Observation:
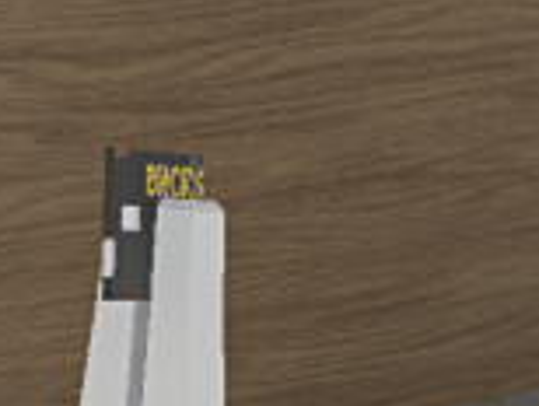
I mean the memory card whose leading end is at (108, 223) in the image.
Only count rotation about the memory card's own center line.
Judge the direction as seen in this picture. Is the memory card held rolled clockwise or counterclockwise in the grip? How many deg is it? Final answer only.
Counterclockwise, 3°
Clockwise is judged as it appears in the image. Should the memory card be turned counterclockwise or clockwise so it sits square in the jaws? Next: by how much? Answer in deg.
Clockwise, 3°
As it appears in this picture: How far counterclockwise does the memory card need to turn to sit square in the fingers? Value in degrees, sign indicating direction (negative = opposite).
-3
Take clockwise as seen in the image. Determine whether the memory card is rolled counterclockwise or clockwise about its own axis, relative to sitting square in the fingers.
Counterclockwise
